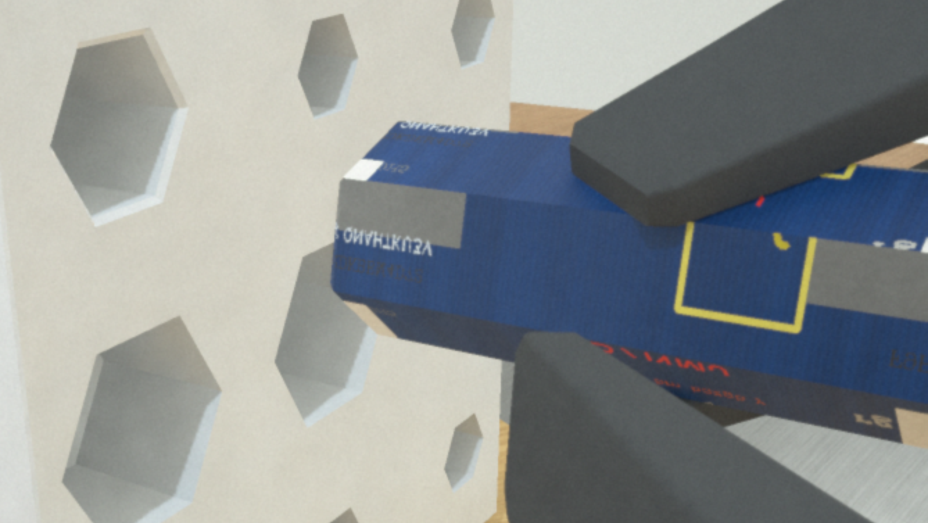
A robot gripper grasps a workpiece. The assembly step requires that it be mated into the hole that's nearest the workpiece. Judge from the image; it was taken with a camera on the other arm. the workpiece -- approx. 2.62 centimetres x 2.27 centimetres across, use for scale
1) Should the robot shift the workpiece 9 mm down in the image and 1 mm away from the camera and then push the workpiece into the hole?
Not yet. That move goes the wrong way. Twist the workpiece 18.6° clockwise, as seen from its rear end. Move the workpiece 9 mm up in the image and 1 mm away from the camera. Then slide it straight in.
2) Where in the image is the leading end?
(379, 228)
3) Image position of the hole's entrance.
(123, 126)
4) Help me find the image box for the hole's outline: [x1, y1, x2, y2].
[58, 36, 180, 216]
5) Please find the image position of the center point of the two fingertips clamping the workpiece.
(615, 290)
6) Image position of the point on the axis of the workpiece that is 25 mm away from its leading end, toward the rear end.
(573, 257)
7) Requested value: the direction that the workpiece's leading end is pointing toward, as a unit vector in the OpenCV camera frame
[-0.79, -0.19, 0.58]
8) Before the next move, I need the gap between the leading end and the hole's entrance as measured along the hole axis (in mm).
45
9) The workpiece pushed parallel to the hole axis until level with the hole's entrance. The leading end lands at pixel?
(110, 187)
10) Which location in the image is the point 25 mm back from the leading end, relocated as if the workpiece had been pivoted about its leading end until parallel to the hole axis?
(573, 257)
